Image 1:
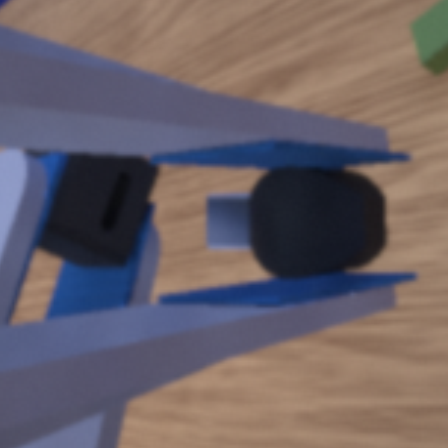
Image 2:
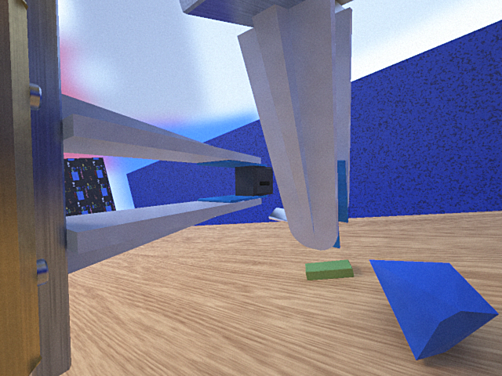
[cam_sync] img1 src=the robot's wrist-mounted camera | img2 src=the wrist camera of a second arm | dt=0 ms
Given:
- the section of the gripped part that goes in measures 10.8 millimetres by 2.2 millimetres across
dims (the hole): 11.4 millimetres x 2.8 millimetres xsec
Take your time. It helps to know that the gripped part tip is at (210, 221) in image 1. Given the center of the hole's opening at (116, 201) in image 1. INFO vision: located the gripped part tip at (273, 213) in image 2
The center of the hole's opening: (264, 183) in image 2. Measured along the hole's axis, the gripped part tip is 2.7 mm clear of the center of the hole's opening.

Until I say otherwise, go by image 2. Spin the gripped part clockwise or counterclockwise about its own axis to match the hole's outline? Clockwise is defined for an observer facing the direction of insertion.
clockwise

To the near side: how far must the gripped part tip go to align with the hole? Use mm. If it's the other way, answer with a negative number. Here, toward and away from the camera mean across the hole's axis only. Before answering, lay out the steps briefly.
Image 2: tip at (273, 213), hole at (264, 183)
Image 1: tip at (210, 221), hole at (116, 201)
Let g be the gap along the axis, d the offset away from image 2's camera, and s the offset downward in image 2
s ≈ 18.0 mm
In image 2 it looks 4.9 mm out along the axis: 0.82 g + 0.57 d - 0.05 s = 4.9
In image 1 it looks 5.4 mm across the axis (down is positive): -0.81 d + 0.59 s = 5.4
Solving: g = 2.6 mm, d = 6.4 mm
=> 6.4

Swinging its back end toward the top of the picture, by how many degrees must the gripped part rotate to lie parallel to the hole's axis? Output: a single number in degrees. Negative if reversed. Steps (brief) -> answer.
Tip at (273, 213)
10 mm back along its center line: (287, 216)
If it were straight, that would be at (287, 214)
The difference has a component of 1.5 px toward the bottom of the picture
At about 1.69 px/mm, that's 1.5 / 1.69 = 0.9 mm
Its back end leans asin(0.9 / 10) = 5° that way, so its tip points toward the top of the picture
=> 5
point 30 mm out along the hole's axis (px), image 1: (238, 191)
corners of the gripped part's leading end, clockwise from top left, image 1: (205, 195), (213, 195), (214, 247), (207, 248)
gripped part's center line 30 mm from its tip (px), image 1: (341, 221)
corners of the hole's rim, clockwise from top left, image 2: (259, 181), (269, 181), (270, 185), (259, 186)
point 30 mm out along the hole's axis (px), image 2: (312, 183)
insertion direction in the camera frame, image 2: [-0.80, 0.00, 0.61]
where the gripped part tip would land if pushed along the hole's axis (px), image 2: (269, 212)
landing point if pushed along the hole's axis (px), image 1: (200, 222)
